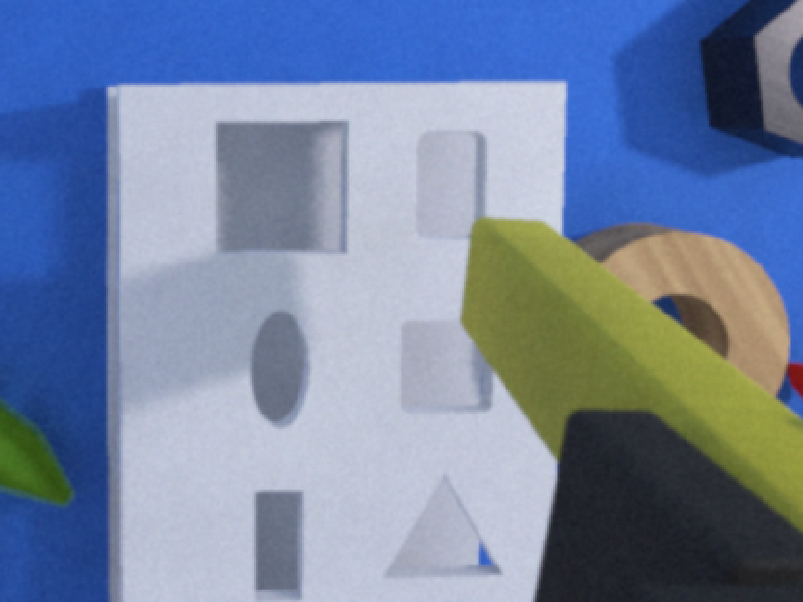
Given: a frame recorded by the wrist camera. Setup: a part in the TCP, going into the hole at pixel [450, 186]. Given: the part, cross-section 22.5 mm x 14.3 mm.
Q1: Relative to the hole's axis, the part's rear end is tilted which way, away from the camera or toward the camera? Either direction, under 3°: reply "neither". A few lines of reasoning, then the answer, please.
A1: Tip at [503, 275]
50 mm back along its center line: [603, 381]
If it were straight, that would be at [667, 337]
The difference has a component of 41.5 px toward the camera
At about 6.88 px/mm, that's 41.5 / 6.88 = 6.0 mm
Its rear end leans asin(6.0 / 50) = 7° that way, so its tip points away from the camera
Final answer: toward
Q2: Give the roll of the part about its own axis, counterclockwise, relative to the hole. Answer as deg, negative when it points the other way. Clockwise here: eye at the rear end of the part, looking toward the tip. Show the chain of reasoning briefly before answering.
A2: Across its tip, its midline runs from [496, 325] to [509, 223]
Matched to the hole, that would run from [499, 325] to [507, 223]
So it's rolled about 3° clockwise
Final answer: -3
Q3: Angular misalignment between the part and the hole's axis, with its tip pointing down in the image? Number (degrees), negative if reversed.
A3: -10
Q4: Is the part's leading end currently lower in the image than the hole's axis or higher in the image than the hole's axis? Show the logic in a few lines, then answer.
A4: Tip at [503, 275], hole at [450, 186]
Gap along the axis ≈ 24.5 mm
Pushed straight in, it lands at [450, 255]
Its miss has a component of 65.5 px down in the image
Scale that way ≈ 4.69 px/mm
Offset = 65.5 / 4.69 = 14.0 mm
Final answer: lower
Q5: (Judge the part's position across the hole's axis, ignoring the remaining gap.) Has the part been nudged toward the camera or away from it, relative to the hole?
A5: Away from it
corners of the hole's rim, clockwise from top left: [417, 133], [485, 132], [483, 239], [415, 240]
